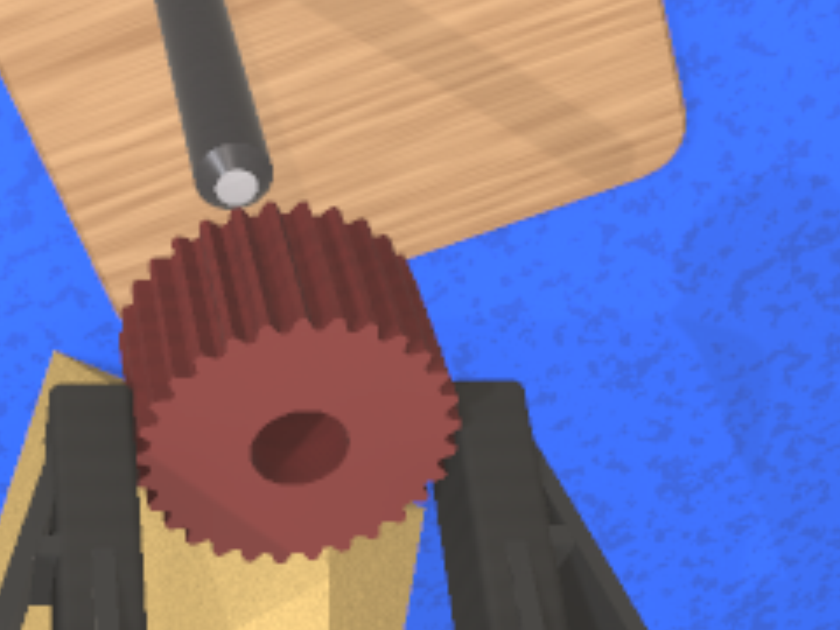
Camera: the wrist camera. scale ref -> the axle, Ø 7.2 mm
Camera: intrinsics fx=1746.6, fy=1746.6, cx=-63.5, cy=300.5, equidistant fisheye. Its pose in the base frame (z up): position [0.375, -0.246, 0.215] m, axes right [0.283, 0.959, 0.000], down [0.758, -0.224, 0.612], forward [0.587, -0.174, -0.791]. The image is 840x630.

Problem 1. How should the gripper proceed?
It's lined up and straight, so push it straight on.
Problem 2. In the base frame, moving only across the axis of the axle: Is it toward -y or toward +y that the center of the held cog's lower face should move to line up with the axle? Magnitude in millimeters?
0.0 mm
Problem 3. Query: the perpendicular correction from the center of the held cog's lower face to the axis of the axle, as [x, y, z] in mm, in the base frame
[0.0, 0.0, 0.0]
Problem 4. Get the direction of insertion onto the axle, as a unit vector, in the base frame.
[0.00, 0.00, -1.00]
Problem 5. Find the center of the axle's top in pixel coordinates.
(236, 187)
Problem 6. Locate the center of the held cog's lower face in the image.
(270, 327)
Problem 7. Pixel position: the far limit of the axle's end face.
(240, 204)
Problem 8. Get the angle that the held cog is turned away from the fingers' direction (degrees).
19 degrees
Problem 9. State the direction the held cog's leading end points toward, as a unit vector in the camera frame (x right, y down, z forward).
[-0.01, -0.61, 0.79]
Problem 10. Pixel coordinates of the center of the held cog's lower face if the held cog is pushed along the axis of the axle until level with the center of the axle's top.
(236, 187)
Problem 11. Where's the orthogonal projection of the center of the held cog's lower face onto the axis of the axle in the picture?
(270, 327)
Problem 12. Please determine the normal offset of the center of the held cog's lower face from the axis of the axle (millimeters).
0.0 mm
